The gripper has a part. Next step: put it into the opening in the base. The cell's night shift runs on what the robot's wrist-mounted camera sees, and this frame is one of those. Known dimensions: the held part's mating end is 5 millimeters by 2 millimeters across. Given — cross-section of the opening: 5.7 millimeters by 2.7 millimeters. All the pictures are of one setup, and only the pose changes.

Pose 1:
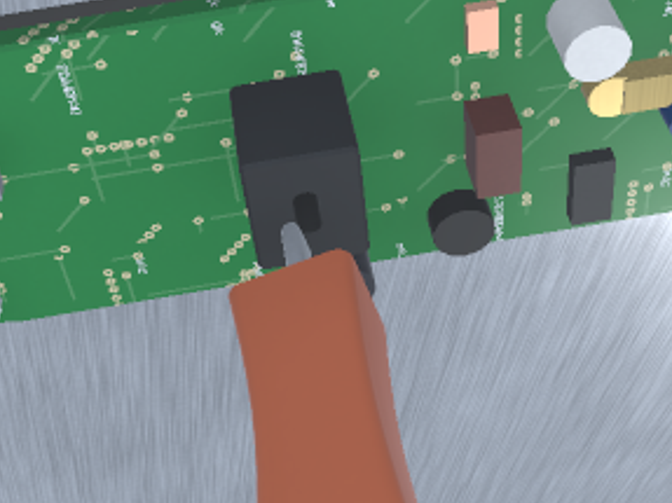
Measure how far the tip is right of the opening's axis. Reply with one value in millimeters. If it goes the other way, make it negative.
-1.7
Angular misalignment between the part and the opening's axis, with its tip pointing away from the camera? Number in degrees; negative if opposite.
7
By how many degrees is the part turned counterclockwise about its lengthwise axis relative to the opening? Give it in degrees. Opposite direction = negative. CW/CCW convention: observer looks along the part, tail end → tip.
13
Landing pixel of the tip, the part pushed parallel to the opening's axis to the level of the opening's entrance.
[294, 235]
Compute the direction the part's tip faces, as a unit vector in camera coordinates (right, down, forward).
[-0.11, -0.59, 0.80]
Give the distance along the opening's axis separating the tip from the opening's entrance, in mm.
0.4 mm

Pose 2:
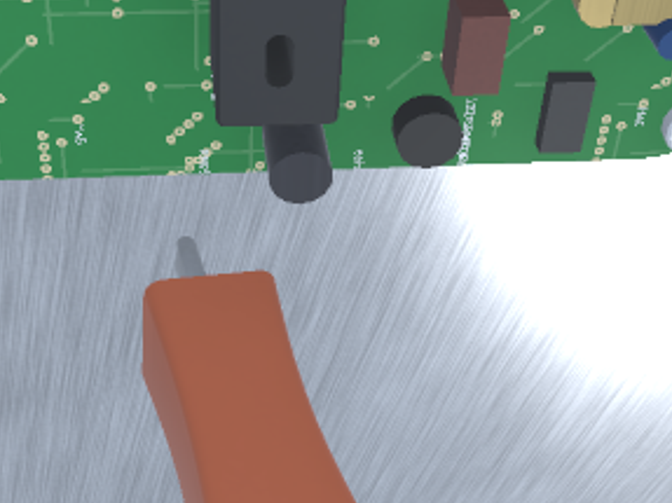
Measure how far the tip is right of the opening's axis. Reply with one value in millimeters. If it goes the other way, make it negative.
-11.2
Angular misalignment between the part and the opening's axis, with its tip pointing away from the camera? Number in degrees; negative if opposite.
2
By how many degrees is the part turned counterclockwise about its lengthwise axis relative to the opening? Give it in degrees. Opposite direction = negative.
-3
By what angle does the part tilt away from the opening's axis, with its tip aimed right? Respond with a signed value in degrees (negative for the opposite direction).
-9
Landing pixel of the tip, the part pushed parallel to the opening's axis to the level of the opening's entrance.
[183, 235]
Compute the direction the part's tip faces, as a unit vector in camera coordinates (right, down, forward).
[-0.26, -0.57, 0.78]
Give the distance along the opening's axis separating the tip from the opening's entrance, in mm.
2.7 mm

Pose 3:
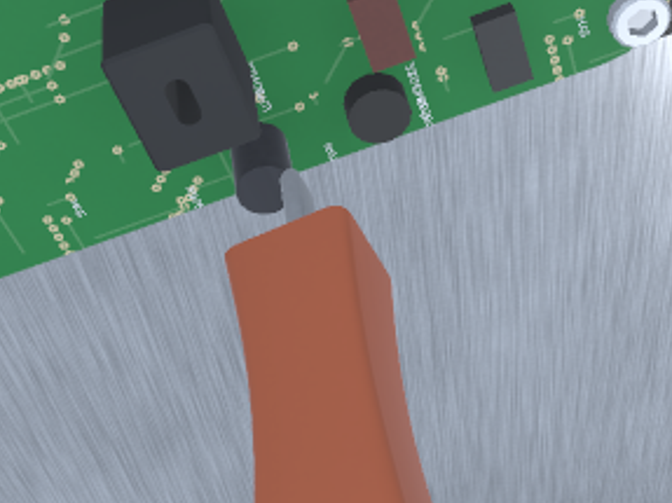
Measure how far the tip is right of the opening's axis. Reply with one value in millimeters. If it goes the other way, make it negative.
10.1
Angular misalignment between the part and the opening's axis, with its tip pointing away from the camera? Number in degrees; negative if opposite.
-5
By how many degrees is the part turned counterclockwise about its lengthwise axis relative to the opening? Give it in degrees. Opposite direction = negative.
6
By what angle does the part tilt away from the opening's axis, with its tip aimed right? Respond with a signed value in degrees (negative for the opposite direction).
1
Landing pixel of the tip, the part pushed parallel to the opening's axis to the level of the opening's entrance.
[285, 130]
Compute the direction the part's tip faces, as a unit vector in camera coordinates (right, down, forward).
[-0.11, -0.68, 0.73]
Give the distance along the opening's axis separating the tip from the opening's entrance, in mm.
9.4 mm

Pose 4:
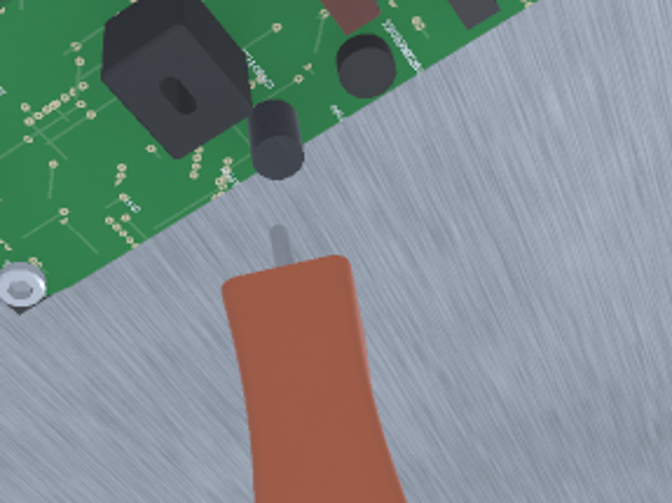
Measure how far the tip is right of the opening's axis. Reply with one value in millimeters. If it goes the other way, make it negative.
9.8
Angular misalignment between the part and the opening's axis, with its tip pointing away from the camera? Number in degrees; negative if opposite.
0
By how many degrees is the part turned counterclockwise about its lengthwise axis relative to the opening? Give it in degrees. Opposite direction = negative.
-23
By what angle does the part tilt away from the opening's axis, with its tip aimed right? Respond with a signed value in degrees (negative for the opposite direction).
-2
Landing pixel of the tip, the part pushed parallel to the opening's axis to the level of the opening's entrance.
[262, 110]
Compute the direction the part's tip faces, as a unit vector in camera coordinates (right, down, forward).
[-0.13, -0.59, 0.80]
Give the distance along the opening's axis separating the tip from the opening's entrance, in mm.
25.3 mm
